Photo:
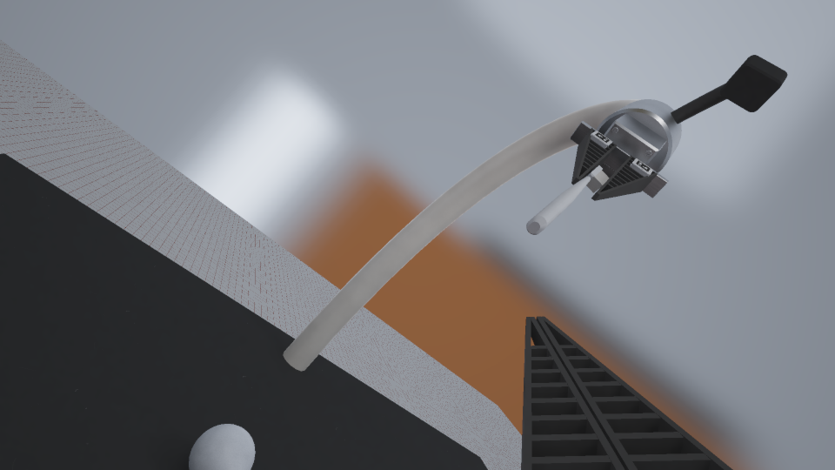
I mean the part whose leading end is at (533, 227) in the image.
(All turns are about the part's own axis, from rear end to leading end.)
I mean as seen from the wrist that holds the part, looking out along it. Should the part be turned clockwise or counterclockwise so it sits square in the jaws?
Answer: Clockwise
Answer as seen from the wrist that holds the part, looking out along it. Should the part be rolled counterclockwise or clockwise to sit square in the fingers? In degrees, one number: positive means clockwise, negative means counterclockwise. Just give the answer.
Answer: +11
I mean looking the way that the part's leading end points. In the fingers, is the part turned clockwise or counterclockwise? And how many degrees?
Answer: Counterclockwise, 11 degrees
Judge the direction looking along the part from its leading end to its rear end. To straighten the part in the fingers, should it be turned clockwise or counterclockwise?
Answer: Counterclockwise
